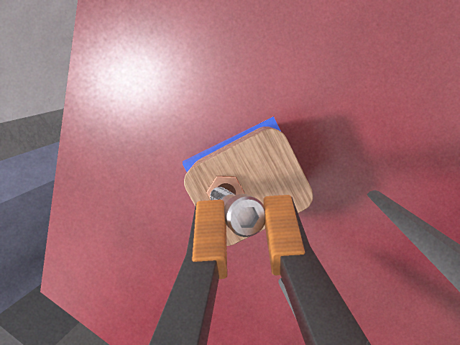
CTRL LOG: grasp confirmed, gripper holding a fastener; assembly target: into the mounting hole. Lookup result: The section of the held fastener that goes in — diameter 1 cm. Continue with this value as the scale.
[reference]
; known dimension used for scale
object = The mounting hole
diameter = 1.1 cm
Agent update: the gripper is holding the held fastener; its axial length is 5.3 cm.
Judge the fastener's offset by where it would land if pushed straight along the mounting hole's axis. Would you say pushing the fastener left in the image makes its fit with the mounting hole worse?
Yes
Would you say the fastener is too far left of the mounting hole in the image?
Yes
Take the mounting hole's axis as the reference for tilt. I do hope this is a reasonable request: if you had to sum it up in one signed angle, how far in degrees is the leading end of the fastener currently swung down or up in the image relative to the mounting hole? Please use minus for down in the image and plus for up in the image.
-5°
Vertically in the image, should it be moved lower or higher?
Higher
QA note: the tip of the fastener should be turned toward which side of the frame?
Right
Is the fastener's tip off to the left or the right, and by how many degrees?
The left, 15°
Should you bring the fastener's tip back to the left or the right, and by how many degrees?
The right, 15°
